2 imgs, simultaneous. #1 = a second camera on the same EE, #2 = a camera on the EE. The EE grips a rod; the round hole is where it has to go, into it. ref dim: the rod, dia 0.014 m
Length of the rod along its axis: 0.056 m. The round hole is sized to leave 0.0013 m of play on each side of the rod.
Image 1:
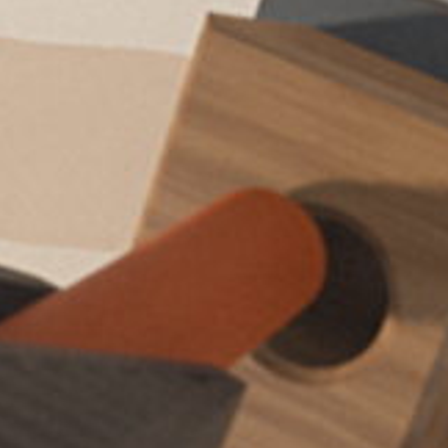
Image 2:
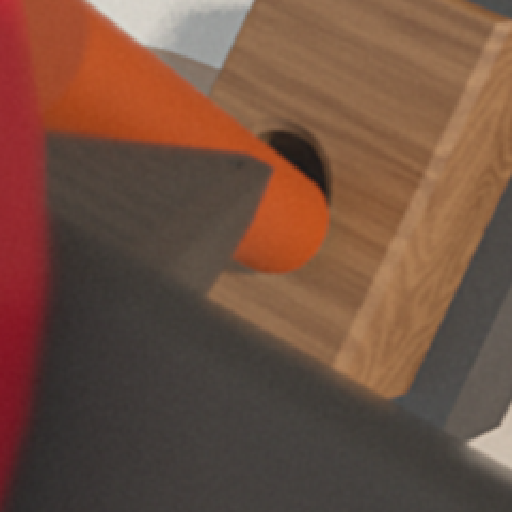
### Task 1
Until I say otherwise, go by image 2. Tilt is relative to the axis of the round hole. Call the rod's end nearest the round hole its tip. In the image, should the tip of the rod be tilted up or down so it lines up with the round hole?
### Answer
up

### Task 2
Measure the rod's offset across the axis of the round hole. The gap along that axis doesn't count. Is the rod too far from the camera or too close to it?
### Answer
Too close to the camera, by 4.2 mm.

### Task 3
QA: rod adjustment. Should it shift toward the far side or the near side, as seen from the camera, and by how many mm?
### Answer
Far side, 4.2 mm

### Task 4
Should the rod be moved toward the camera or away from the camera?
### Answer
away from the camera

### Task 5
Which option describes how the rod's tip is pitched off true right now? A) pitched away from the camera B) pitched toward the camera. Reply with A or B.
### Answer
A

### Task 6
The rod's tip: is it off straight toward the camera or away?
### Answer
Away, by 3°.

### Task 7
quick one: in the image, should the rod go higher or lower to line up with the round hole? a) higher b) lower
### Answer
a

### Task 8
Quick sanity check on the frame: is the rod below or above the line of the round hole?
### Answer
Below

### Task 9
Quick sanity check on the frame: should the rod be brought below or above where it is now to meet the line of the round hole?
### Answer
Above
